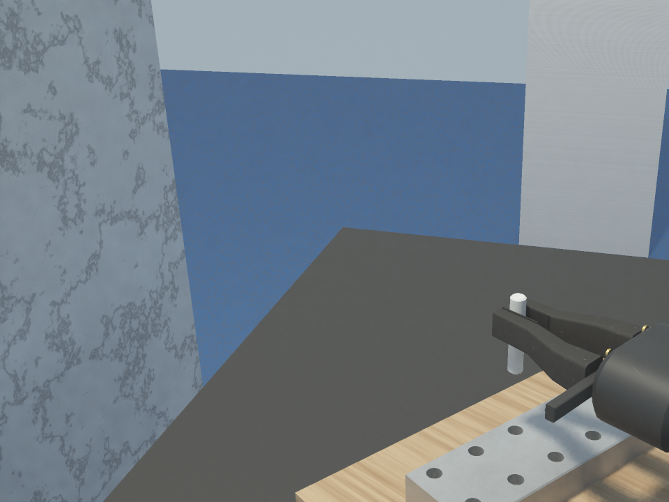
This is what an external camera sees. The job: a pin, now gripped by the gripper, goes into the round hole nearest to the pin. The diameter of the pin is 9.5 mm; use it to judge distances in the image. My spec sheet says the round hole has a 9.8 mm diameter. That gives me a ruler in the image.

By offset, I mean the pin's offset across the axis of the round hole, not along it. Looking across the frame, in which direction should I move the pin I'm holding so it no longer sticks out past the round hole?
To the right.
